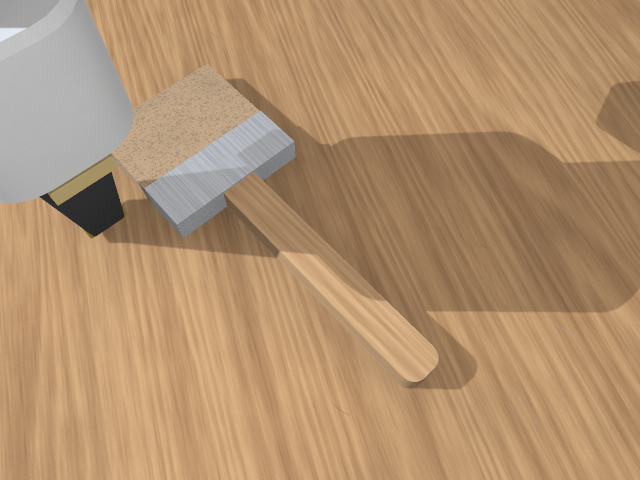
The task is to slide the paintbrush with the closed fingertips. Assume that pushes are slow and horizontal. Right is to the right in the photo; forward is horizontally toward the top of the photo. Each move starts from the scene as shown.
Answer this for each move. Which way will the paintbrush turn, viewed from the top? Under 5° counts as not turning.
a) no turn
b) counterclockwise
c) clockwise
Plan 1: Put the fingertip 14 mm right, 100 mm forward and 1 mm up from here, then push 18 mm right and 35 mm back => a
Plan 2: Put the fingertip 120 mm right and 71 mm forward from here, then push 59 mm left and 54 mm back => a
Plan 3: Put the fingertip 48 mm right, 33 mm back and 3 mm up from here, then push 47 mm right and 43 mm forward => b
